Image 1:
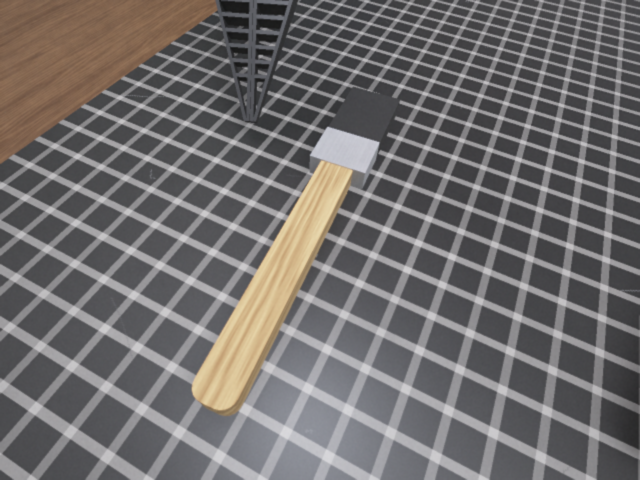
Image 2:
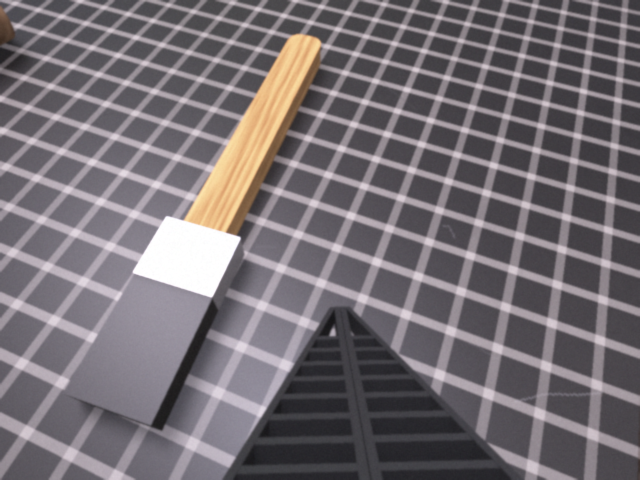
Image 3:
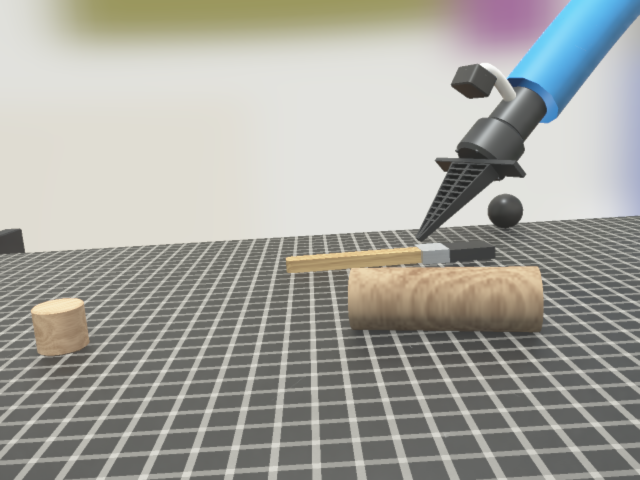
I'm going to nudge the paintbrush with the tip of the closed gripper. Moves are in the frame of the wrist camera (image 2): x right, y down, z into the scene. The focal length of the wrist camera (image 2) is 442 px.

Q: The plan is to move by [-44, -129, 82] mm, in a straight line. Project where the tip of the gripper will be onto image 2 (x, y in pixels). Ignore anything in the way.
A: [252, 54]

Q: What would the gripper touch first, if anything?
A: The paintbrush

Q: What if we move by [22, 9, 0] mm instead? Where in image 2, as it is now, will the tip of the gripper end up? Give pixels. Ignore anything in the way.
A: [399, 337]
